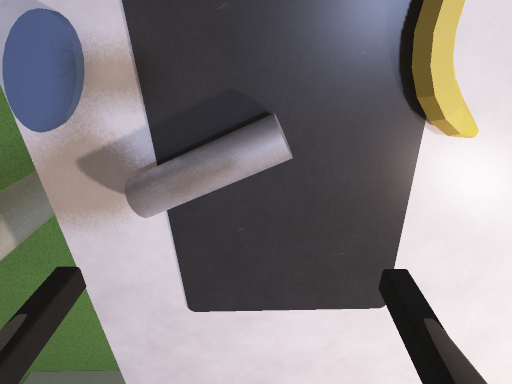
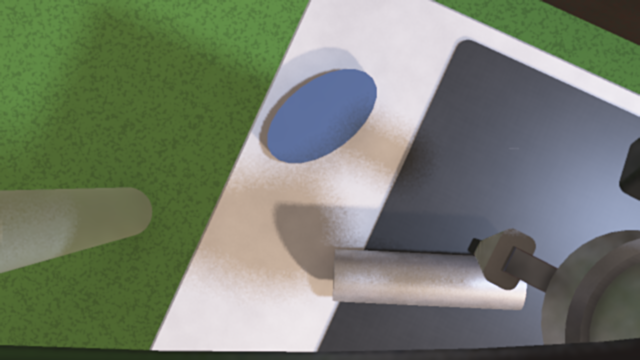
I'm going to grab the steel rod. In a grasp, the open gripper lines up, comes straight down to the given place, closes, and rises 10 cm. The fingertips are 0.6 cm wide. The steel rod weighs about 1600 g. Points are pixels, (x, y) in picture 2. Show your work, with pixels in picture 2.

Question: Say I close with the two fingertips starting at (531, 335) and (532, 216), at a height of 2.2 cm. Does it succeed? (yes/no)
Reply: Way in: clear.
Between the pads: nothing. They close 0.5 cm to the side of it.
Answer: no
